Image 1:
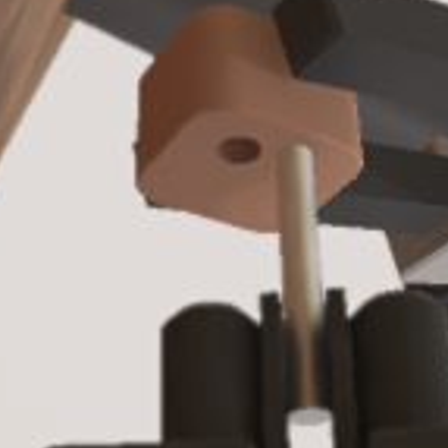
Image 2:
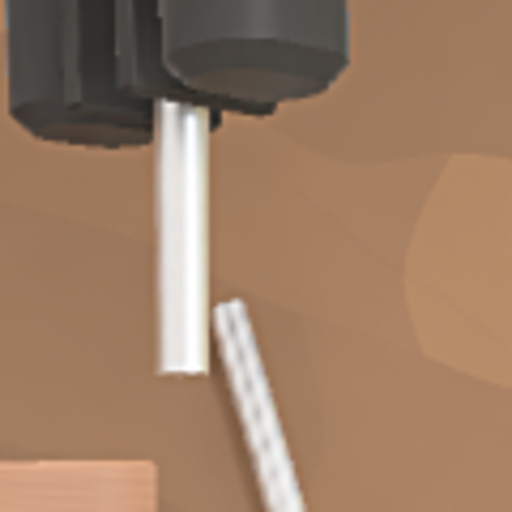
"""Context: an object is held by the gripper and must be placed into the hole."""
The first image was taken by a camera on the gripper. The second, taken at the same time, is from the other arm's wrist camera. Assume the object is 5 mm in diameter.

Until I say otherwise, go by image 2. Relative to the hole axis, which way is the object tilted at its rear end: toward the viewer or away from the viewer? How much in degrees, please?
away, 1°

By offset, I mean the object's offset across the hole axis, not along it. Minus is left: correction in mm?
-12.2 mm

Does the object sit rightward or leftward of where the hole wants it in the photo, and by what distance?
Rightward, 12.2 mm
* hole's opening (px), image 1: [238, 150]
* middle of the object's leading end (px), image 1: [293, 156]
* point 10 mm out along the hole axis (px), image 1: [240, 210]
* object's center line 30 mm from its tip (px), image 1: [306, 364]
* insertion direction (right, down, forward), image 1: [-0.03, -0.81, 0.58]
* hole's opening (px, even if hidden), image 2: [51, 466]
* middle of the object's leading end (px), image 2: [182, 374]
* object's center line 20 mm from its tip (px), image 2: [181, 155]
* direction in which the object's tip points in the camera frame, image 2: [0.01, 1.00, 0.02]
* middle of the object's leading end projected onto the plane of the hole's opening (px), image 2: [184, 463]
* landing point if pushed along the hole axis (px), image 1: [290, 106]
